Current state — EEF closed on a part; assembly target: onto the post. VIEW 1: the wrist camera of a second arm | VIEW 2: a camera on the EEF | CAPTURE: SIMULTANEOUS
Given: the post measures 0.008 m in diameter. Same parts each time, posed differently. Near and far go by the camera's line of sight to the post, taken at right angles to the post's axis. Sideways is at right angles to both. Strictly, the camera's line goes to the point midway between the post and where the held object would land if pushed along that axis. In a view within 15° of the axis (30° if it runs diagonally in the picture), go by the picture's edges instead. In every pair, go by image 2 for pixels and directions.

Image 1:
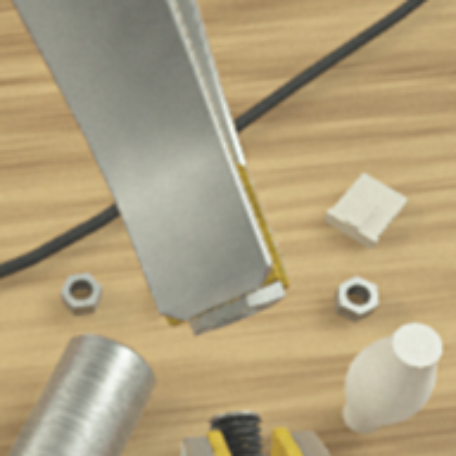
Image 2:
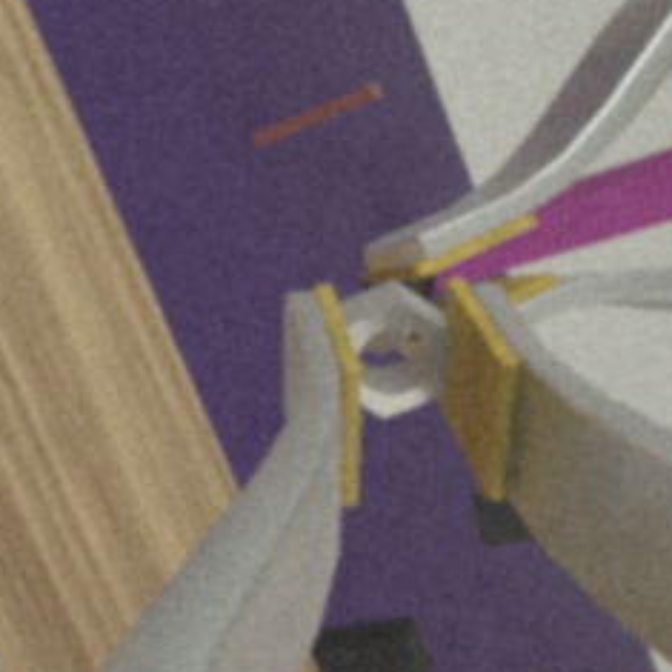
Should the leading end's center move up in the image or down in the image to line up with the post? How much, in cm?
down, 0.2 cm

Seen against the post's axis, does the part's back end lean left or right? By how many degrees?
right, 17°

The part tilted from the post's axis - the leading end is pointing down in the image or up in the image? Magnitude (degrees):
up, 12°

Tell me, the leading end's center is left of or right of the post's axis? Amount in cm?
right, 0.2 cm
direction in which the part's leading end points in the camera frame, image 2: [-0.01, -0.42, 0.91]
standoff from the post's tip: 1.4 cm

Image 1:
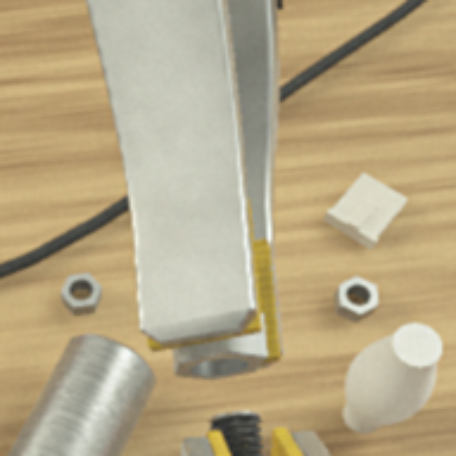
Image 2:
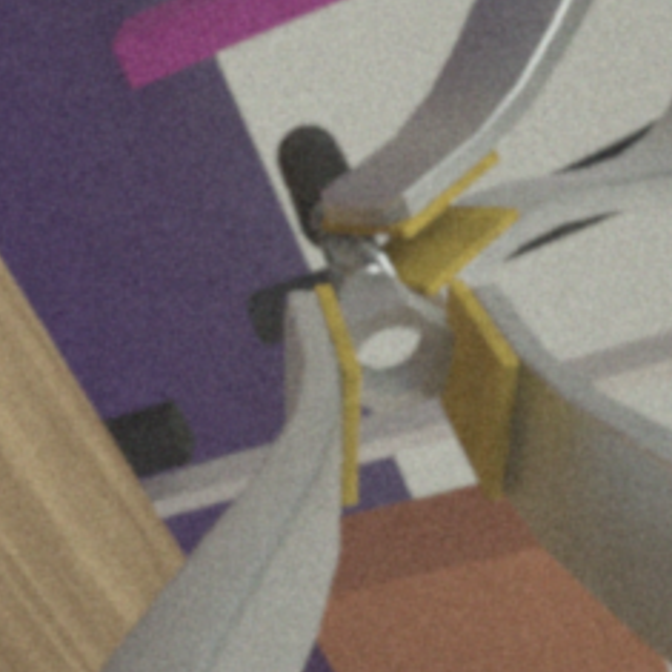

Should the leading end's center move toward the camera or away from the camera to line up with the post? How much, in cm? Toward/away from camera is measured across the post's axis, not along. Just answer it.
toward, 0.1 cm

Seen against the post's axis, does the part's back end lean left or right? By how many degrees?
0°

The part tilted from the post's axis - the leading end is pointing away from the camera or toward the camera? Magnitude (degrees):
0°

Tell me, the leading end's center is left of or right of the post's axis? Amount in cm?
left, 0.1 cm
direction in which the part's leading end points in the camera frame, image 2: [-0.01, -0.42, 0.91]
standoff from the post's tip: 0.8 cm

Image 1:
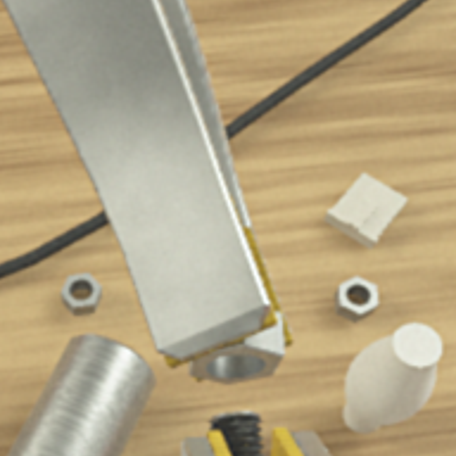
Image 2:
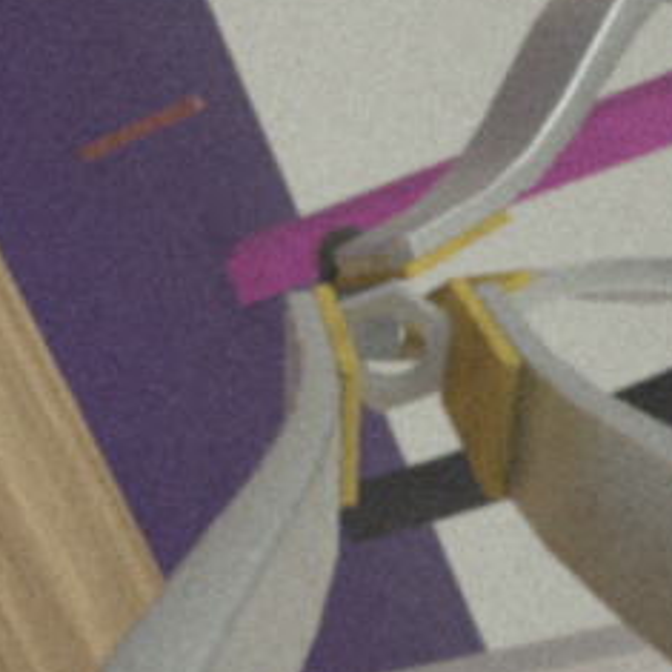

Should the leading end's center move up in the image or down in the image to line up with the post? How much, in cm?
down, 0.1 cm

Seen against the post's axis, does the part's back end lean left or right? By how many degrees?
left, 7°

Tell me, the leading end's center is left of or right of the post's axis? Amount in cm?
right, 0.1 cm
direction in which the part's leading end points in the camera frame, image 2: [0.23, -0.20, 0.95]
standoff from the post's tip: 0.7 cm

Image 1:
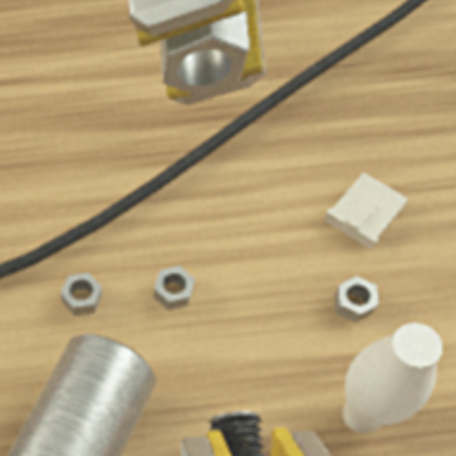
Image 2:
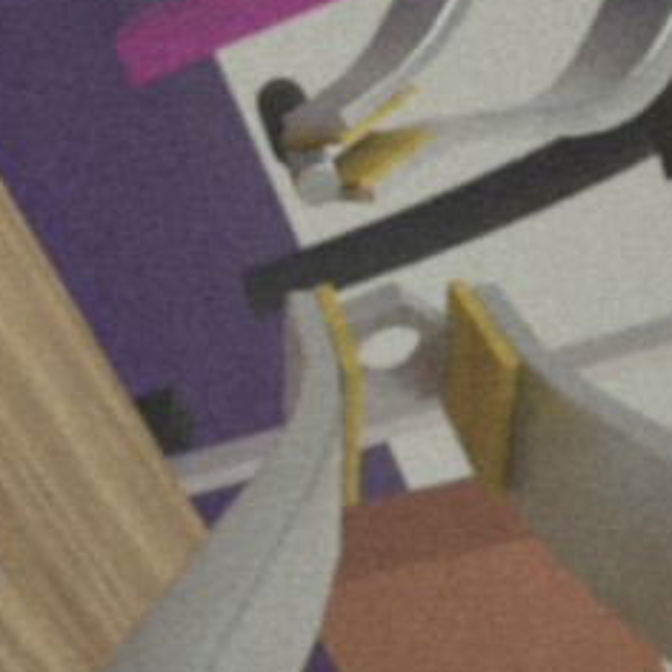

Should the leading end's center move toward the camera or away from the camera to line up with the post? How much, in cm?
0.0 cm

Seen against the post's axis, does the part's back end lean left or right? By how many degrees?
0°

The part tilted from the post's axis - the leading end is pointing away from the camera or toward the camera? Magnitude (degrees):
0°

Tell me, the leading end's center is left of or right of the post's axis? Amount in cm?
0.0 cm
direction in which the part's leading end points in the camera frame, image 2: [-0.01, -0.42, 0.91]
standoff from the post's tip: 5.8 cm

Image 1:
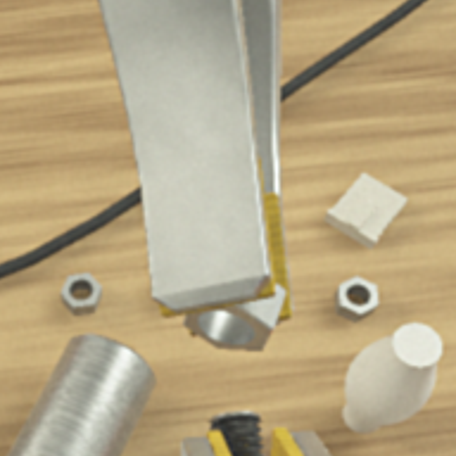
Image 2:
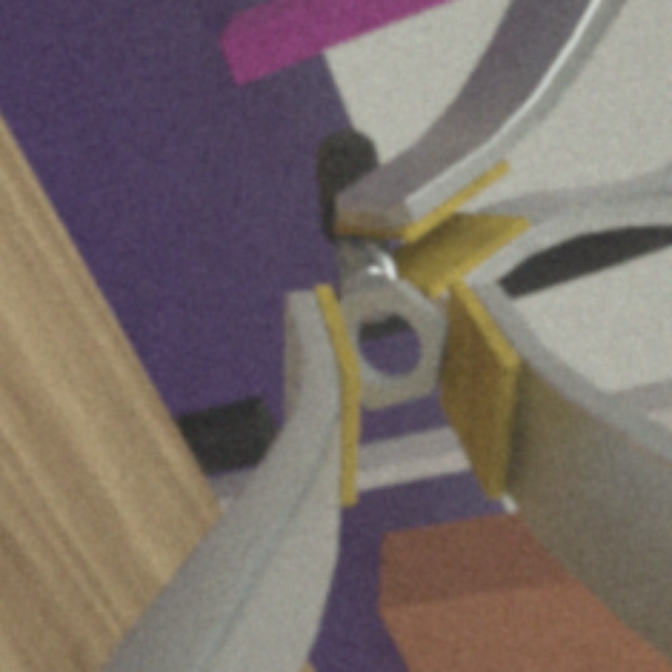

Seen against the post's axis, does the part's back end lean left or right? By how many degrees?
left, 12°

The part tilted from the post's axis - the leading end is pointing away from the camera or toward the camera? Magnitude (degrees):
away, 21°

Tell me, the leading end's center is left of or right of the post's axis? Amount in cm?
right, 0.2 cm
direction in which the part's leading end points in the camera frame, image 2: [0.38, -0.10, 0.92]
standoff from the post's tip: 1.3 cm
